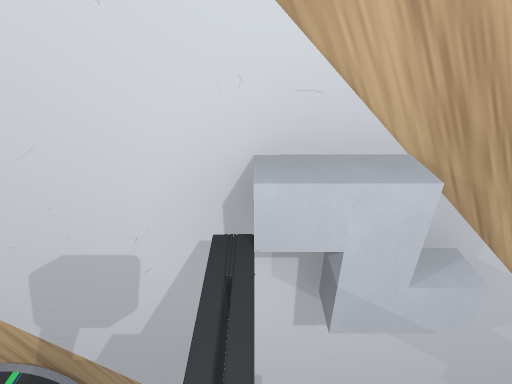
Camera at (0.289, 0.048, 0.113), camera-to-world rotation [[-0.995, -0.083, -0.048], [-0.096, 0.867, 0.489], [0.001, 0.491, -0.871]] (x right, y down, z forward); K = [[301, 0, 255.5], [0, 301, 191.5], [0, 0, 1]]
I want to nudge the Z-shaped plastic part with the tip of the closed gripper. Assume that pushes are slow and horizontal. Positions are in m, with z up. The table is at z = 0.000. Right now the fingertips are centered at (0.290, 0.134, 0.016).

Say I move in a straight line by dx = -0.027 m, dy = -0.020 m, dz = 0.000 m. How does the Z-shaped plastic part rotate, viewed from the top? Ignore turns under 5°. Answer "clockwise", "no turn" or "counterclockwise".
clockwise
